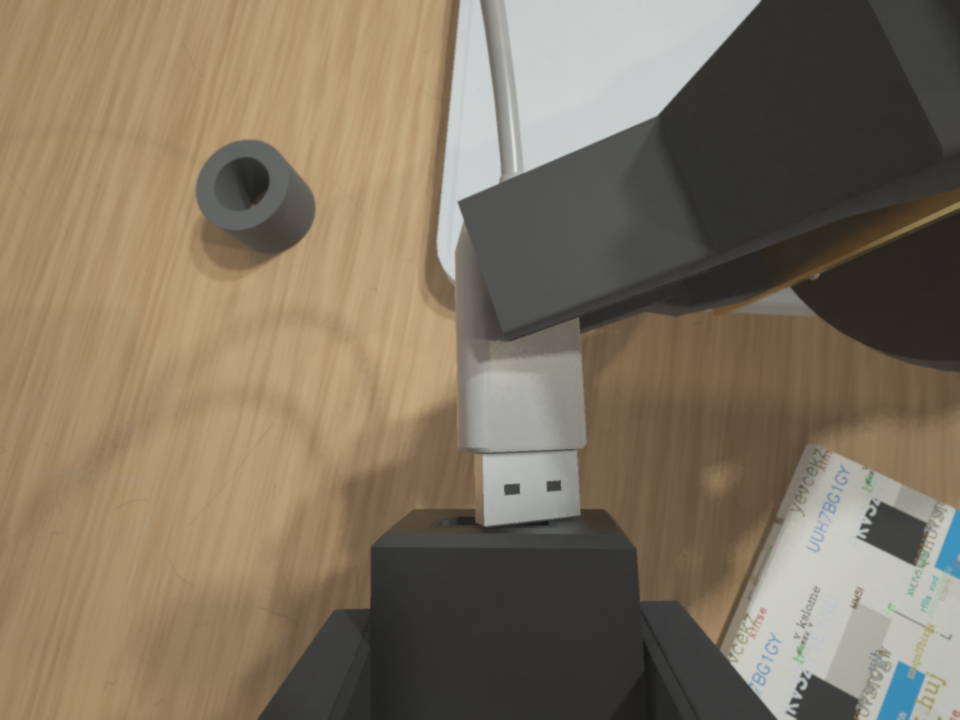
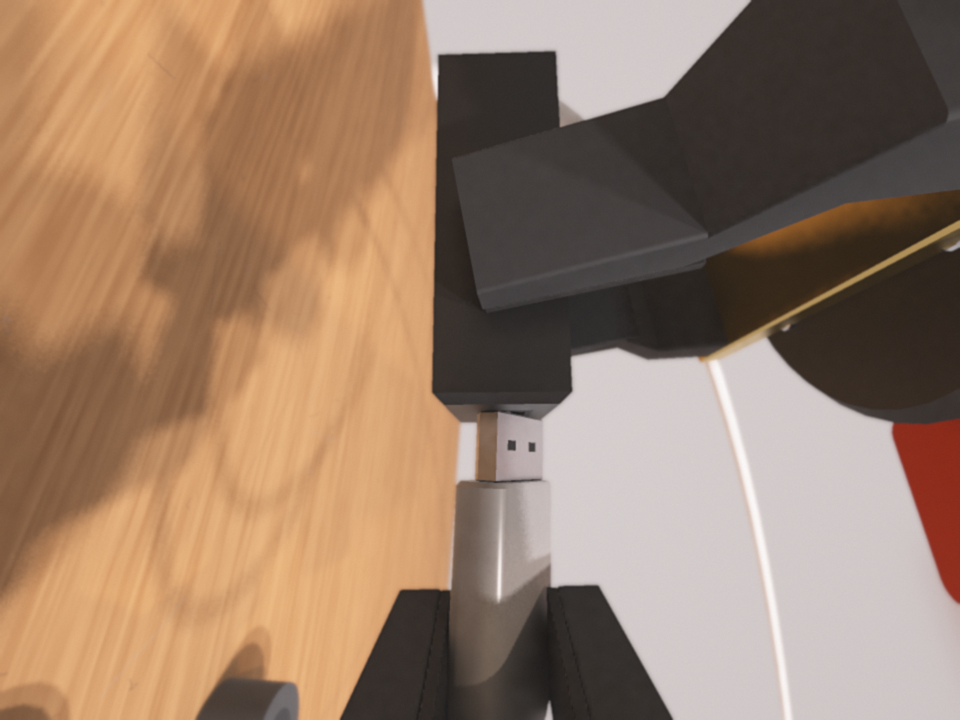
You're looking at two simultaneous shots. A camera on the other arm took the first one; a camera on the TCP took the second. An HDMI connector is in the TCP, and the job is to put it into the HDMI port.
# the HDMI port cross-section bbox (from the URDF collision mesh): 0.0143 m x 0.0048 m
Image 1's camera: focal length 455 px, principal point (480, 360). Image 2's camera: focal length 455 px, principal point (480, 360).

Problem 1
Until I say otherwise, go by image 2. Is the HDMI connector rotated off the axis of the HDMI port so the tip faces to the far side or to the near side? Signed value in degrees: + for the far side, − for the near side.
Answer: 0
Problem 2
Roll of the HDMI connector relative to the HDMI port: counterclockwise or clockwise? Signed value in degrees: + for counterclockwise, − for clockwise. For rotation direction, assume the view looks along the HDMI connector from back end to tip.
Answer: +30
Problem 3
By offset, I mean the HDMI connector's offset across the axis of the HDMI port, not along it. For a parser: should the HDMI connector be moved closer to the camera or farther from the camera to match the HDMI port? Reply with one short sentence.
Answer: It should be moved farther from the camera.
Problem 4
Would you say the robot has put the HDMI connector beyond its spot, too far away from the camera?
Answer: No
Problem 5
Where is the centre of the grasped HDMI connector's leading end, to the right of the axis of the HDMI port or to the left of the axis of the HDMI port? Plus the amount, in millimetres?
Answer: 0.3 mm right
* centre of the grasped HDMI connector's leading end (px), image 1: (526, 519)
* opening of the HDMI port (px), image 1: (494, 521)
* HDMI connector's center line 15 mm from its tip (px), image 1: (521, 404)
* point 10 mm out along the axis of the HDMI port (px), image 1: (492, 445)
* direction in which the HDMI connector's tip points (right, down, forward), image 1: [0.02, 0.99, -0.16]
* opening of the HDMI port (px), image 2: (506, 416)
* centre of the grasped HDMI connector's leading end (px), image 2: (508, 415)
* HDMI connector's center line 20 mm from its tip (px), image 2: (505, 565)
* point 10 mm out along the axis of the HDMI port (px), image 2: (507, 484)
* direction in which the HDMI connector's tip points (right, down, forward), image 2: [0.04, -0.98, 0.21]
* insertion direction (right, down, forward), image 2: [0.00, -0.98, 0.21]
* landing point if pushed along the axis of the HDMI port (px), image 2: (508, 413)
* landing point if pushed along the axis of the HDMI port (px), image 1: (526, 521)
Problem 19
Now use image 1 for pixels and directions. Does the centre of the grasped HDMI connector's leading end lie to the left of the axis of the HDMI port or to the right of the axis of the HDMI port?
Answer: right
